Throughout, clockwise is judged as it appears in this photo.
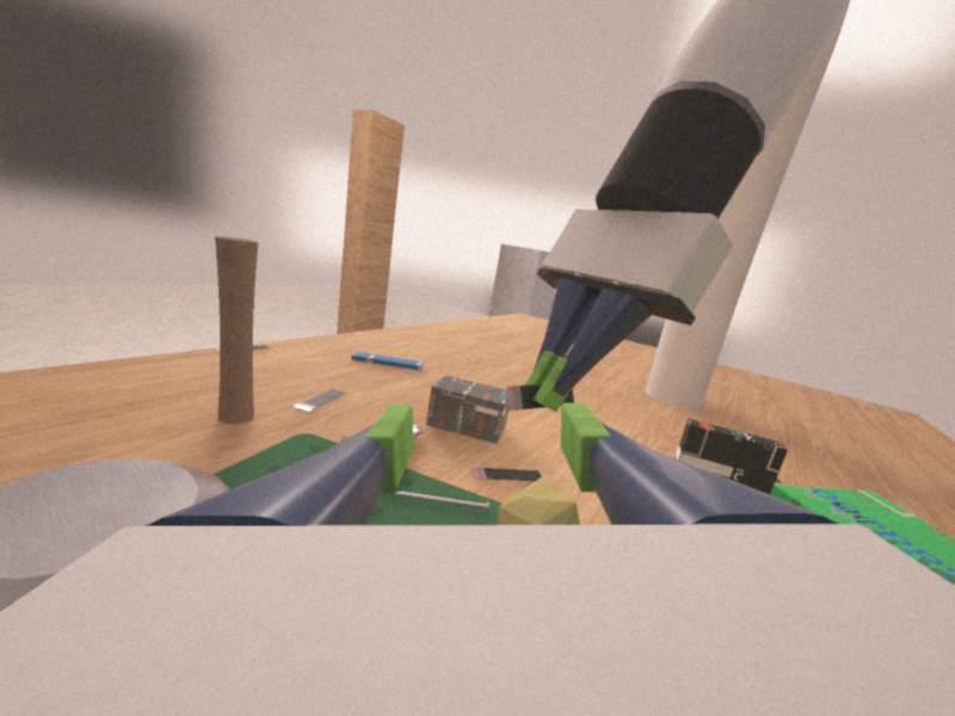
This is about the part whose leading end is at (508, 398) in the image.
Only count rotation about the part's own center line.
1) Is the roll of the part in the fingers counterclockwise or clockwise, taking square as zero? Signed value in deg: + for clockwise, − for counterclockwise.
-27
